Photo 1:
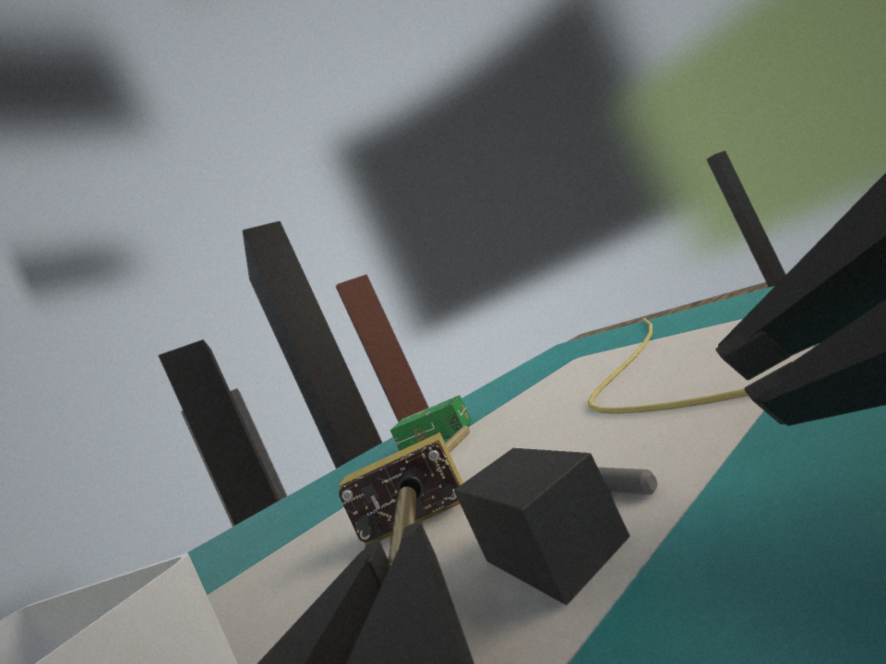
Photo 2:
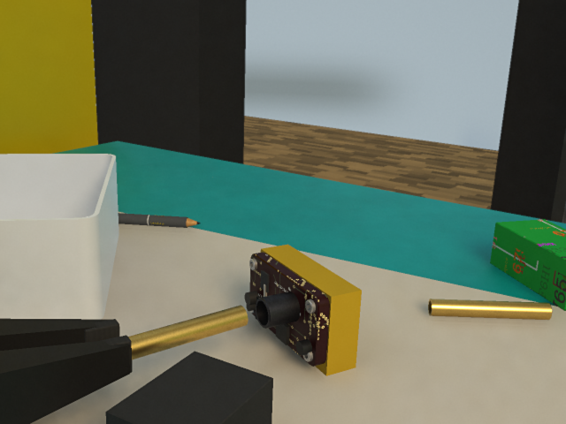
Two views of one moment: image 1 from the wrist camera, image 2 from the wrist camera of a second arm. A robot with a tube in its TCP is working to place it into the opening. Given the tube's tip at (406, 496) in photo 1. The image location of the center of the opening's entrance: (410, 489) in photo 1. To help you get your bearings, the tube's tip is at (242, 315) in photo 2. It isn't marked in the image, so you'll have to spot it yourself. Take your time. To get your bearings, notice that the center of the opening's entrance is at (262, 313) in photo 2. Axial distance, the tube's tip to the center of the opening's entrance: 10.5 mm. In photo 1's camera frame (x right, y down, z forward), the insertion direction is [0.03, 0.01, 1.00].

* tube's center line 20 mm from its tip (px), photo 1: (405, 512)
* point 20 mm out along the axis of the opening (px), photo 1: (405, 505)
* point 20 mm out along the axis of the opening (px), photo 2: (224, 321)
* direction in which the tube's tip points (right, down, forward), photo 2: [0.83, -0.16, 0.54]
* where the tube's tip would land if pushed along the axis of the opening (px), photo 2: (262, 311)
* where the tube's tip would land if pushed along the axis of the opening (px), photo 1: (409, 488)
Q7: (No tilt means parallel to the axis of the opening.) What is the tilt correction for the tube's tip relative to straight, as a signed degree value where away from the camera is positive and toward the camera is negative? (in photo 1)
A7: -2°
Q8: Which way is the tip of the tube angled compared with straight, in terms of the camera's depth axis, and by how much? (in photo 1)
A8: Away from the camera, 2°
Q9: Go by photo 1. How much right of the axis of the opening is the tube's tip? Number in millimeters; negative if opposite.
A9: -0.7
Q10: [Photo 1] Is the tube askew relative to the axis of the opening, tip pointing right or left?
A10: left
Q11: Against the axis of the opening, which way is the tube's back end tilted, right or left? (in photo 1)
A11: right
